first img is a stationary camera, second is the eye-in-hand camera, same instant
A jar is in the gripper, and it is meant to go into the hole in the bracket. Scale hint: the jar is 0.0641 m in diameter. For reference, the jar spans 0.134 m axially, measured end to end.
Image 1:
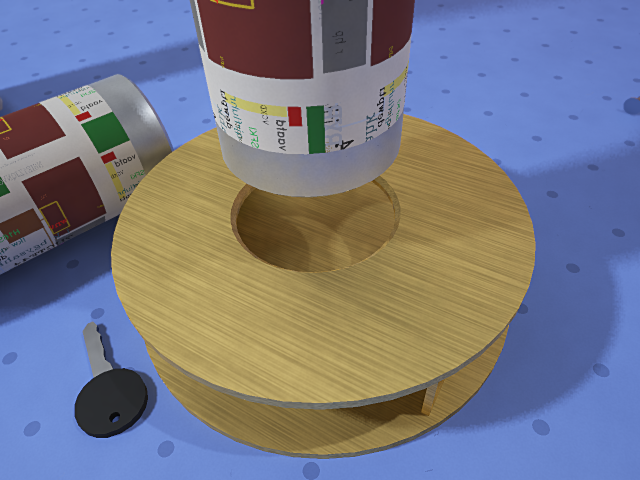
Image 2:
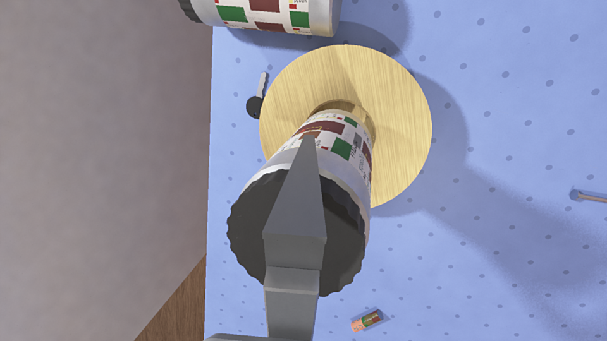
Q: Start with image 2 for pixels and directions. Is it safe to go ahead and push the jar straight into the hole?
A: Yes. It's lined up and straight, so push it straight in.
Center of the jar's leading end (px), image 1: (310, 143)
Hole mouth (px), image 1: (315, 208)
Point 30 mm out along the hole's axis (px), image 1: (311, 147)
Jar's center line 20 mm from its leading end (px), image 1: (308, 93)
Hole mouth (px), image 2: (338, 135)
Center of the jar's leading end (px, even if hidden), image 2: (334, 145)
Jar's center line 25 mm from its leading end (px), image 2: (329, 155)
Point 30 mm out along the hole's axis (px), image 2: (334, 145)
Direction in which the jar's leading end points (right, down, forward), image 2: [0.23, -0.38, 0.90]
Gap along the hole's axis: 31.9 mm
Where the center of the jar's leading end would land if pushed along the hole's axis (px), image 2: (338, 135)
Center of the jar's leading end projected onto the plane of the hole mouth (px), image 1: (314, 208)
